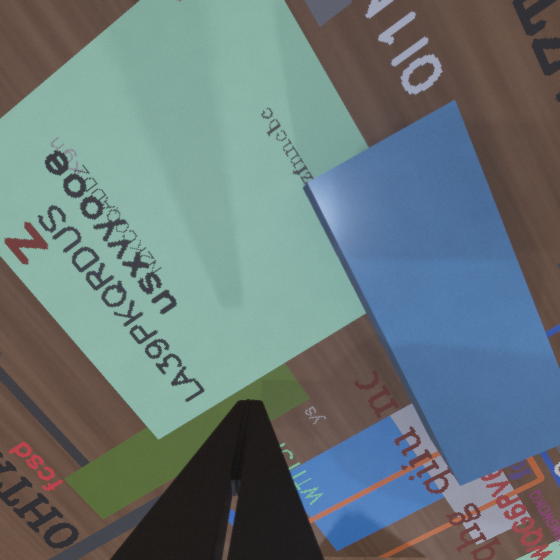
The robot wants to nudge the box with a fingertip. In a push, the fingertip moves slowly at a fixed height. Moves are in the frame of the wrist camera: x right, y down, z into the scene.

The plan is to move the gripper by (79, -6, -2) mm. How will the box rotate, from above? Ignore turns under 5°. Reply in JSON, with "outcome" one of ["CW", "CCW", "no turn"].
{"outcome": "CCW"}

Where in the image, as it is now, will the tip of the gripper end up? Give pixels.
(484, 388)

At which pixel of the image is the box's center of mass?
(439, 307)

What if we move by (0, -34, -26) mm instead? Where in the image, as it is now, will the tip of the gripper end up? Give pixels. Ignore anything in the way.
(241, 312)

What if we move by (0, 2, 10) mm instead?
(253, 399)
